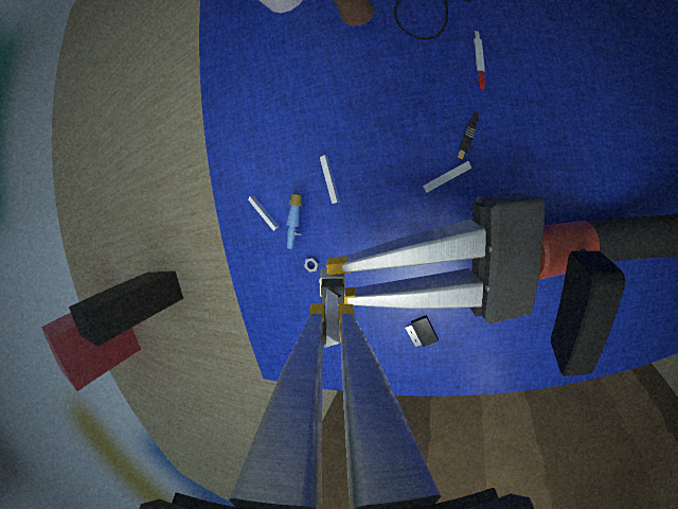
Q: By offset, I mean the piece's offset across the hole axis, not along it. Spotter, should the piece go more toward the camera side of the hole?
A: No
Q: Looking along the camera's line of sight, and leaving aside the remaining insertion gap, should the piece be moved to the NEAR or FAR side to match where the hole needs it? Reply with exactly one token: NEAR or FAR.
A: FAR
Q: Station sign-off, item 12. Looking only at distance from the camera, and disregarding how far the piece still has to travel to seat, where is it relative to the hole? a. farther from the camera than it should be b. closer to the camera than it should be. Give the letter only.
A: b
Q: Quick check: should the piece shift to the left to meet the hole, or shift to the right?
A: It should shift to the right.
